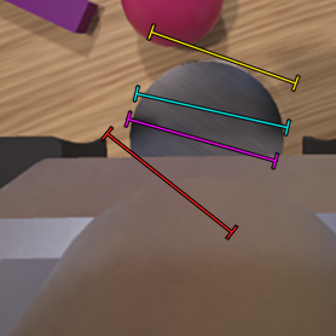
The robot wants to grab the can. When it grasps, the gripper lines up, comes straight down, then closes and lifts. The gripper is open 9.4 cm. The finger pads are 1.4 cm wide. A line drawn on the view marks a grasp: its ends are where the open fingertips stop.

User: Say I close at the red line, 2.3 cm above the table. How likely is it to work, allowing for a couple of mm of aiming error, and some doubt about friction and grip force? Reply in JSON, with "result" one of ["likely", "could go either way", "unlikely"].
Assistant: {"result": "unlikely"}
